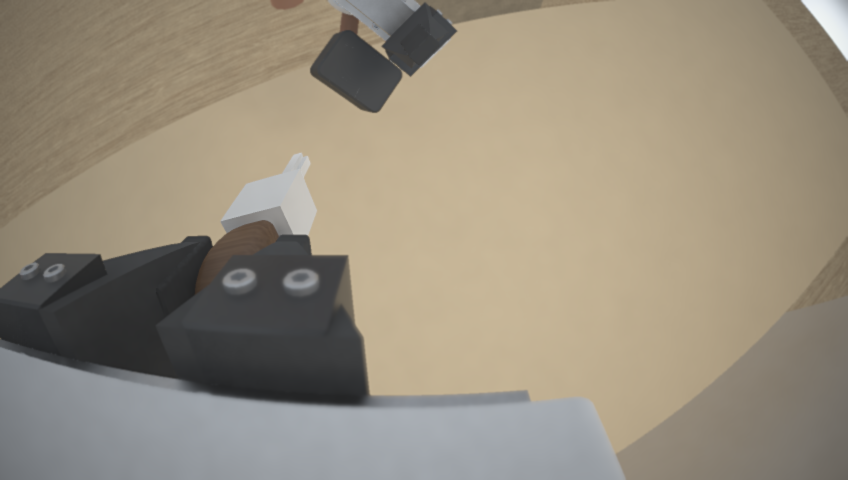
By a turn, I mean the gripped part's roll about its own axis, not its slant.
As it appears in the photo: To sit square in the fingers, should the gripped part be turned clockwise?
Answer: yes
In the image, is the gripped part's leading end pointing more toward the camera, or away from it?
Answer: away
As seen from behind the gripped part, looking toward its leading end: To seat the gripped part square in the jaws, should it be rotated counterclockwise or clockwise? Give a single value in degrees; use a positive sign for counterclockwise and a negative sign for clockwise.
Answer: -13.0
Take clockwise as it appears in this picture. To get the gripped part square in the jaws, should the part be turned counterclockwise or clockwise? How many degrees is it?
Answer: clockwise, 13.0°
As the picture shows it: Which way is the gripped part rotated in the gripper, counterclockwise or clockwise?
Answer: counterclockwise
